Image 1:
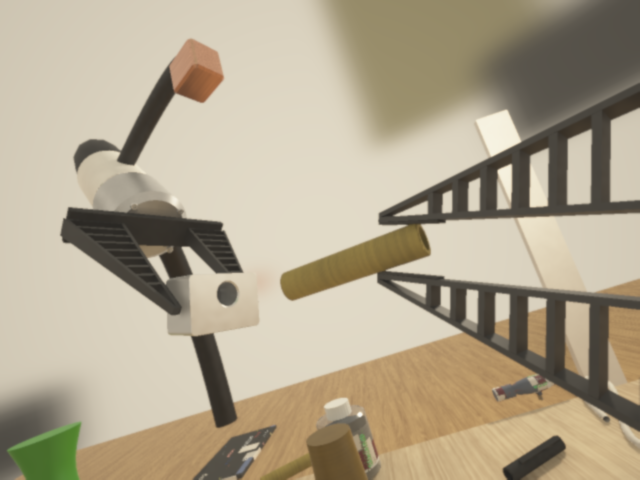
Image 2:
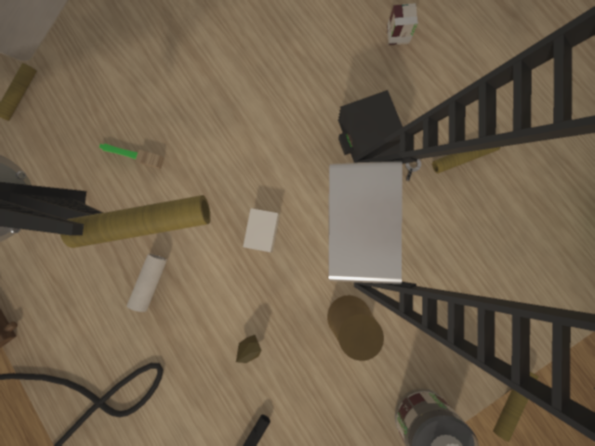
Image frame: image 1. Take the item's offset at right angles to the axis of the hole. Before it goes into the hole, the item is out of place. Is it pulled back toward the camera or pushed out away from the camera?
Pulled back

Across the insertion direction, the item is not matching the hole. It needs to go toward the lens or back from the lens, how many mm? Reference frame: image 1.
Back from the lens, 6.4 mm.

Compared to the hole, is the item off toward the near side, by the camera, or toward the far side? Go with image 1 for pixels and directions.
Toward the near side, 6.4 mm.

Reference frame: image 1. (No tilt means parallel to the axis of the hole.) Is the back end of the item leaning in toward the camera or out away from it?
away

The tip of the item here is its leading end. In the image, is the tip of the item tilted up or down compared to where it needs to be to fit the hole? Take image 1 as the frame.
down
